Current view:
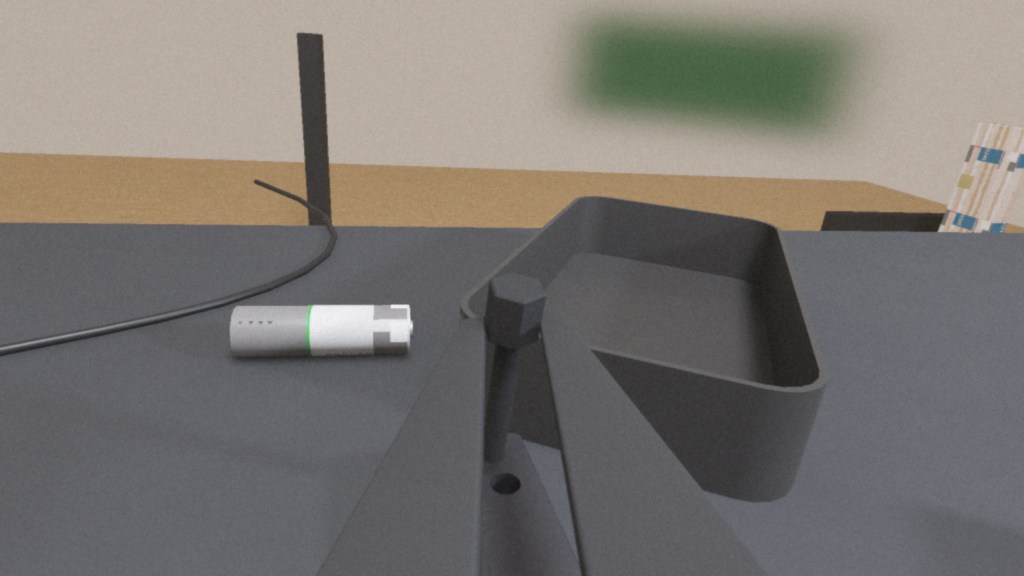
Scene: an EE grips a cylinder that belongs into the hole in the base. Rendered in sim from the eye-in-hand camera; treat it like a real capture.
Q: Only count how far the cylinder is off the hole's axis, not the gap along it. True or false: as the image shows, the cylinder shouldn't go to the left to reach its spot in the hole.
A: True

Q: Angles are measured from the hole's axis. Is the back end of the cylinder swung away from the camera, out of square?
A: No

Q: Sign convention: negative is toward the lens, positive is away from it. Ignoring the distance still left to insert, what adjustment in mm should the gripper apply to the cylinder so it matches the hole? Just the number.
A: -4.5

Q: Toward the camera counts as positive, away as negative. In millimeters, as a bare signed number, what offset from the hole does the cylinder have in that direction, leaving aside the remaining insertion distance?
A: -4.5

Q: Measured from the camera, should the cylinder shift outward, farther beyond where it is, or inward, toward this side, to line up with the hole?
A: Inward

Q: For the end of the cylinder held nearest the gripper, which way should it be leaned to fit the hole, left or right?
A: left

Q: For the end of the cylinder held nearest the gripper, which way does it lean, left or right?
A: right
